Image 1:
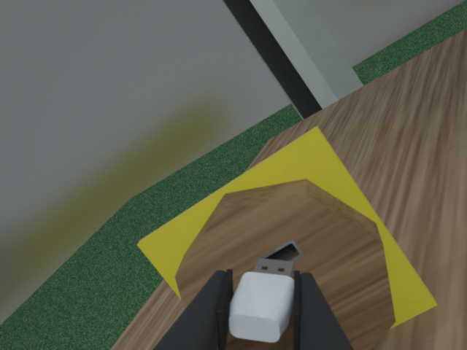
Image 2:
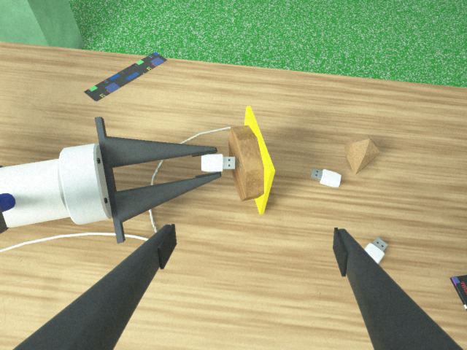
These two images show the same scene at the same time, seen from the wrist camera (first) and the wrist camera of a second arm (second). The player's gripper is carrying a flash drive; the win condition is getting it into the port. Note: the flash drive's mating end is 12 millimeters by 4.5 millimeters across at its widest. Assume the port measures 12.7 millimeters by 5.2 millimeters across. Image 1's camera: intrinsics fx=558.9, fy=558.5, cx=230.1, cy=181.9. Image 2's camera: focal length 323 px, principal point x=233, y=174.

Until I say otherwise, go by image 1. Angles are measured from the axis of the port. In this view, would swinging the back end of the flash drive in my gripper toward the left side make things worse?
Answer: Yes
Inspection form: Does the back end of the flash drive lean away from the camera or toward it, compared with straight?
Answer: The back end leans 7° away from the camera.
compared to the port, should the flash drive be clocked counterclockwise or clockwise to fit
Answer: counterclockwise
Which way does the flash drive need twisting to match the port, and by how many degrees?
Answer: Counterclockwise, 34°
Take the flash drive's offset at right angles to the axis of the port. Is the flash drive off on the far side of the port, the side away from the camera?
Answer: Yes
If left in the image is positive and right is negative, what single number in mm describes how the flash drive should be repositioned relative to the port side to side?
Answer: -1.1 mm
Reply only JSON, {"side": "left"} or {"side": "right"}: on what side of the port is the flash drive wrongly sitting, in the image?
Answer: {"side": "left"}
